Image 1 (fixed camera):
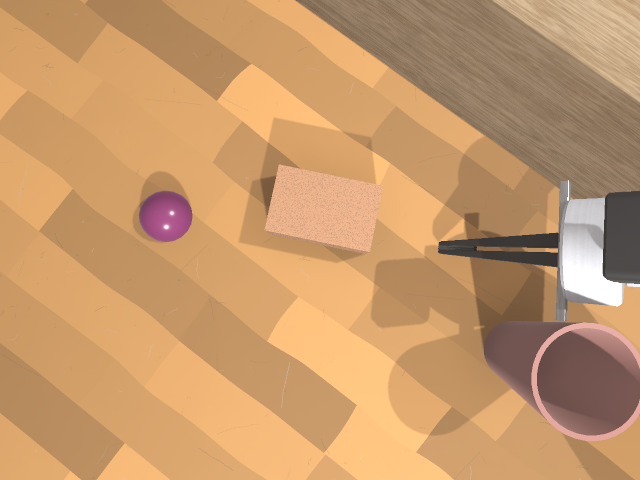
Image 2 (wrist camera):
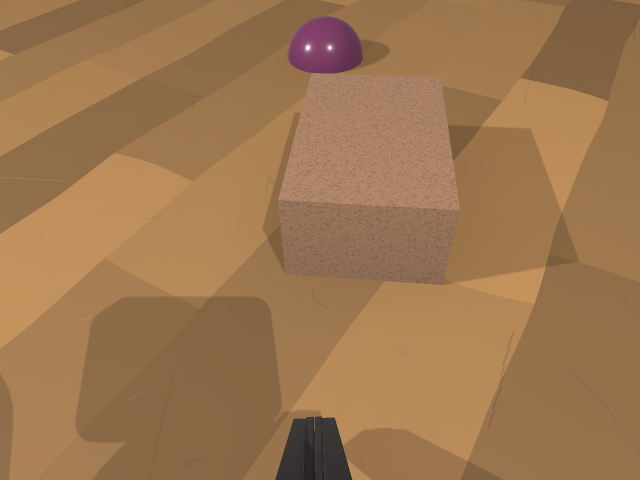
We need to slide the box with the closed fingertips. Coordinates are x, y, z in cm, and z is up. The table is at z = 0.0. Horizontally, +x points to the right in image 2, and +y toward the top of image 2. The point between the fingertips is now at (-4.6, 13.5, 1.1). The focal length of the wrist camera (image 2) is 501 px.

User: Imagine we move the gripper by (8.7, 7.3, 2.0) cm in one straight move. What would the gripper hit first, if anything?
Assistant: Nothing
